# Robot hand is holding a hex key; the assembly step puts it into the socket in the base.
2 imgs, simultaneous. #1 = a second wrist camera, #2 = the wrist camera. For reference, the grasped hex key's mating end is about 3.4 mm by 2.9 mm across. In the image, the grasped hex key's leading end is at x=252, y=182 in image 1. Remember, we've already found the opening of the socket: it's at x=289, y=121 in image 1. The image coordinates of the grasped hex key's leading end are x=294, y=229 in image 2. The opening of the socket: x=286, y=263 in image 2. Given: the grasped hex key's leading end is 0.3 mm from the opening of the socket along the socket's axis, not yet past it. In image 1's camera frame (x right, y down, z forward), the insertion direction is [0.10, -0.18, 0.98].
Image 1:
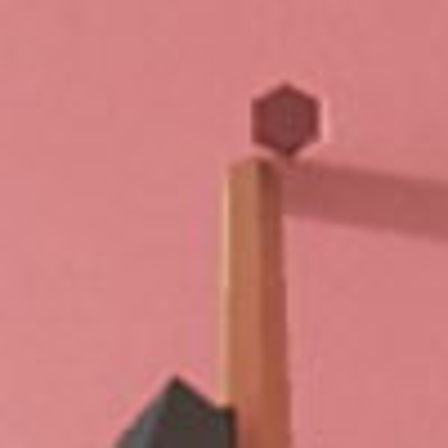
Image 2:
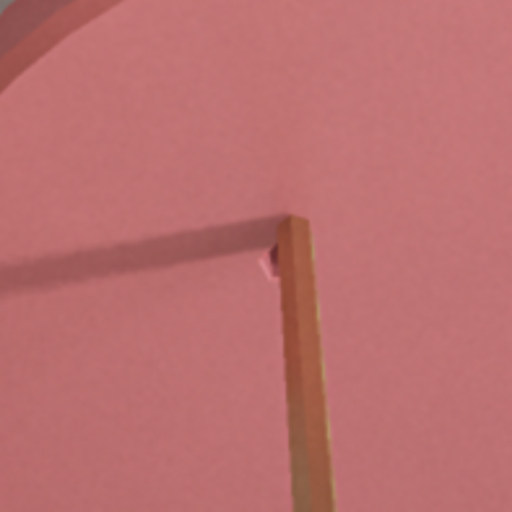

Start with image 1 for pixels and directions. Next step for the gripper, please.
Swing the hex key's tail end 6 degrees up in the image, pivoting on its tip. Roll it 11 degrees counterclockwise, as seen from its tail end. Shift the hex key 2.0 mm right and 3.4 mm up in the image. Then guide it straight in.
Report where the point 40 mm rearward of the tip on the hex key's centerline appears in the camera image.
x=255, y=414
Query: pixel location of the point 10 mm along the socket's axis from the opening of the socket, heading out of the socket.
x=297, y=147
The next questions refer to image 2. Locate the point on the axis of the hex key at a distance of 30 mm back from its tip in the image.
x=310, y=447
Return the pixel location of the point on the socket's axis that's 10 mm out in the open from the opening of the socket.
x=292, y=339
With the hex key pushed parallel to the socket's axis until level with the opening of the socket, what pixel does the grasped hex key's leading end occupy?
x=294, y=227
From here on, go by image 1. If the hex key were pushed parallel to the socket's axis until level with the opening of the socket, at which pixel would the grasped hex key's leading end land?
x=252, y=181
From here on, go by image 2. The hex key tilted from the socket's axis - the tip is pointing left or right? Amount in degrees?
right, 1 degree
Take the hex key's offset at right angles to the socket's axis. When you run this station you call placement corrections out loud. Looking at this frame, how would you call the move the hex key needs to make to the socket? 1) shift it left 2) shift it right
1
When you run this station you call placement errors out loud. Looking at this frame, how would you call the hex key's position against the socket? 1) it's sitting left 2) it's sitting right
2
